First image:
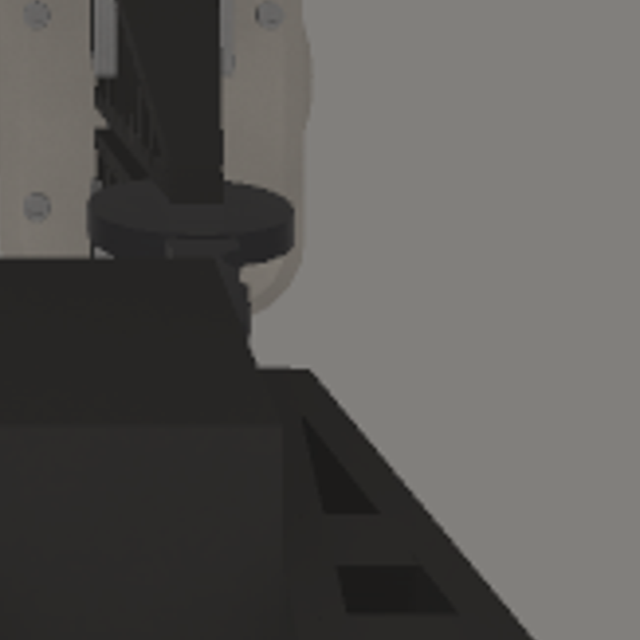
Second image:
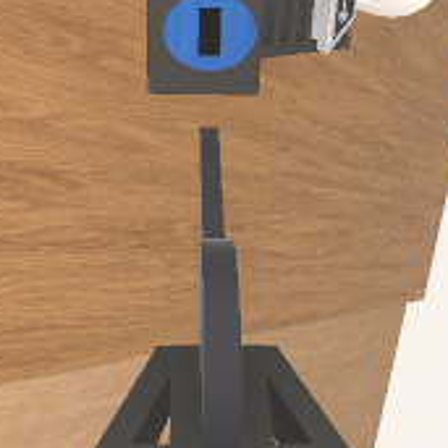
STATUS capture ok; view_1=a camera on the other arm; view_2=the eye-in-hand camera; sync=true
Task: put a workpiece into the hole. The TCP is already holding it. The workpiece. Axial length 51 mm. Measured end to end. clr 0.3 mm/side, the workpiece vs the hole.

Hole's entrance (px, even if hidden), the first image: (79, 364)
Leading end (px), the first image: (235, 338)
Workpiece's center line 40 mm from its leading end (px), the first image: (188, 215)
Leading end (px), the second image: (207, 134)
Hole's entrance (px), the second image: (209, 32)
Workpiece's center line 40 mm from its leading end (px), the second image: (217, 374)
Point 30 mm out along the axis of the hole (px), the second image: (212, 170)
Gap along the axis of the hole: 6 mm
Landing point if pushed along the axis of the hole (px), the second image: (207, 110)
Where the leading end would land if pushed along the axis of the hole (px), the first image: (245, 364)

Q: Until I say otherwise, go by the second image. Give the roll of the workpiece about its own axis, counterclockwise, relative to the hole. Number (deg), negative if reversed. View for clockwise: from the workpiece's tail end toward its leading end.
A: 0

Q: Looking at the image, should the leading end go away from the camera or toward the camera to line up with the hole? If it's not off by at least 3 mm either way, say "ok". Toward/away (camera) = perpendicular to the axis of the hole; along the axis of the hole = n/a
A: Toward

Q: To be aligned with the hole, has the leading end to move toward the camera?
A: Yes

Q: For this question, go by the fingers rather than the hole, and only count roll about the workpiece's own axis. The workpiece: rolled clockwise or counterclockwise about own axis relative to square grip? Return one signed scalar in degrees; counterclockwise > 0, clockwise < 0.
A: 0

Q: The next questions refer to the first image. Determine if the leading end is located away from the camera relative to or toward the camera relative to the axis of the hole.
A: Away

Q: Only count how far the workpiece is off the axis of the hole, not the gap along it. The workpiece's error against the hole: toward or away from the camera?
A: Away

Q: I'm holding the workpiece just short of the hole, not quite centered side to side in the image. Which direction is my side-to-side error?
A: Rightward.
